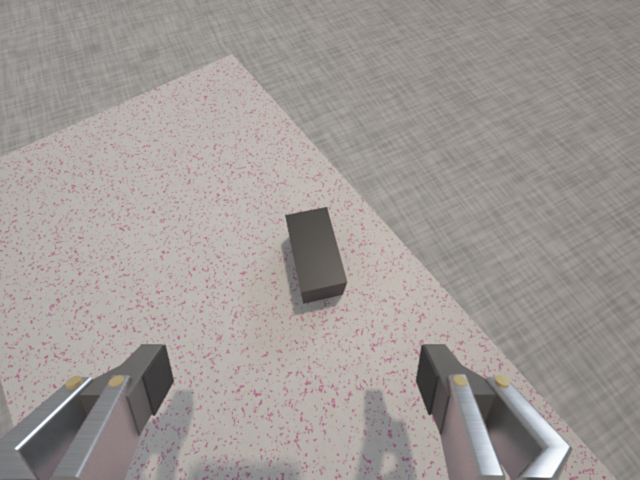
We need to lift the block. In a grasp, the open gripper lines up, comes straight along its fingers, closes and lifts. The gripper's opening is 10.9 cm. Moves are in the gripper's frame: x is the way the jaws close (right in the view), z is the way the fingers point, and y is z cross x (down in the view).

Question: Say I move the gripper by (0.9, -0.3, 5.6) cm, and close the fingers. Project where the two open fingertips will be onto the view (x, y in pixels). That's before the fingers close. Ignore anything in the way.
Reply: (227, 289) and (405, 289)

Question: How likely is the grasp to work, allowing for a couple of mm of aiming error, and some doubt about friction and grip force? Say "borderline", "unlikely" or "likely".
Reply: unlikely
